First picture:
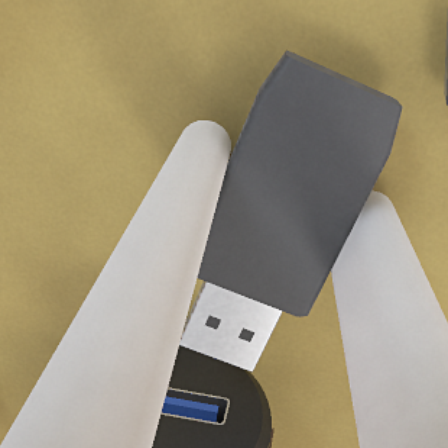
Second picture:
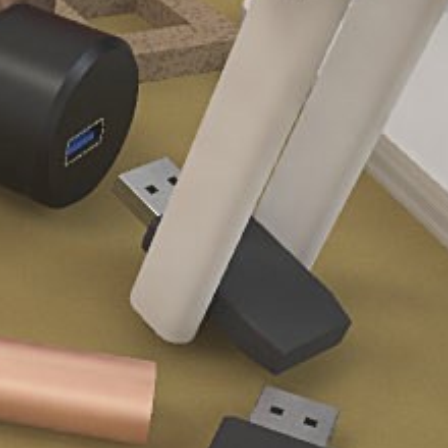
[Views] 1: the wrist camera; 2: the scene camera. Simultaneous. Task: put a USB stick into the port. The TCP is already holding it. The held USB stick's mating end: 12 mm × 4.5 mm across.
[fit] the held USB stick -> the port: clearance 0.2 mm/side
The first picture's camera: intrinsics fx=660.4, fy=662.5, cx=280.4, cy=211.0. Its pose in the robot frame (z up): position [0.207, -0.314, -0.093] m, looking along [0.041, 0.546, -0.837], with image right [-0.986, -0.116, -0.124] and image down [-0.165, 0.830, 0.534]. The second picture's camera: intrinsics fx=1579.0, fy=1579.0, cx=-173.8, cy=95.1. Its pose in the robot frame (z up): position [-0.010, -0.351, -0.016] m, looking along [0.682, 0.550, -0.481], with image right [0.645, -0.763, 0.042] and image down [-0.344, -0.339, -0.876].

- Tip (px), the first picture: (216, 351)
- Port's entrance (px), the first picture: (188, 405)
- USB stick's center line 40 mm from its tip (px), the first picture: (328, 111)
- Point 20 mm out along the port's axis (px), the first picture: (193, 314)
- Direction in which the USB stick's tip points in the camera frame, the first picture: [-0.40, 0.86, 0.32]
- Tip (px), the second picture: (138, 173)
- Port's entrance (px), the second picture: (84, 141)
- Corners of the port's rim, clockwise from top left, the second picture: (68, 142), (103, 118), (100, 140), (65, 165)
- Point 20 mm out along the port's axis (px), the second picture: (178, 180)
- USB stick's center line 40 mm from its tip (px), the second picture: (293, 328)
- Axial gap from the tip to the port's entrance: 14 mm
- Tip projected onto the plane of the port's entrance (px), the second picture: (73, 146)
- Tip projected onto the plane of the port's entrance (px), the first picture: (211, 412)
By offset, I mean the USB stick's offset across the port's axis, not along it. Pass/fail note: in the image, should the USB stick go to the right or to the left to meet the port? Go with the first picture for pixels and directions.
To the left
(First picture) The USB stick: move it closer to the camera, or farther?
Farther
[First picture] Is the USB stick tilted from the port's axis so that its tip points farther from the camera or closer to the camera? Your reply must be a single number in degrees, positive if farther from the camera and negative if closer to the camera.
-12
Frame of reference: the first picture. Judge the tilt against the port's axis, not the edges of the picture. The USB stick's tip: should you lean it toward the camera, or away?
away
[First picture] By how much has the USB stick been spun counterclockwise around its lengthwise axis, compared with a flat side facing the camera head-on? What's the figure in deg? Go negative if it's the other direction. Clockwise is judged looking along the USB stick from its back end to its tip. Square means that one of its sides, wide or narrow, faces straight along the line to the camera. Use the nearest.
9
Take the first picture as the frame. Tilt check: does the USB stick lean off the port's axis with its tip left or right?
Left
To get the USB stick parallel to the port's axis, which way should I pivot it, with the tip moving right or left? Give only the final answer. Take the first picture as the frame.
Right
